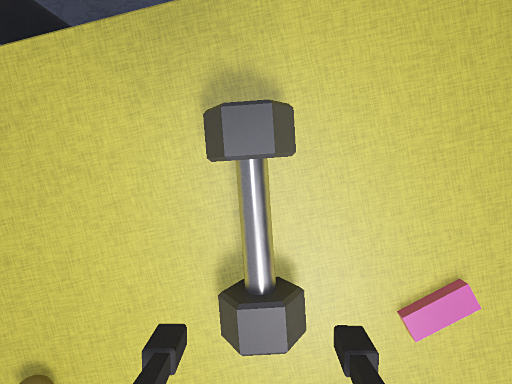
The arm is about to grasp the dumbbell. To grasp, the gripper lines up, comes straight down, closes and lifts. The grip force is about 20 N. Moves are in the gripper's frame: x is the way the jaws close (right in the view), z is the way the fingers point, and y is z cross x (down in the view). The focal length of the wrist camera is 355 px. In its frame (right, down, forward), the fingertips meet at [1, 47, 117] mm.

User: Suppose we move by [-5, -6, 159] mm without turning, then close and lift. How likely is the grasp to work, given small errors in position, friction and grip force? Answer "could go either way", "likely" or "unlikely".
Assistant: likely
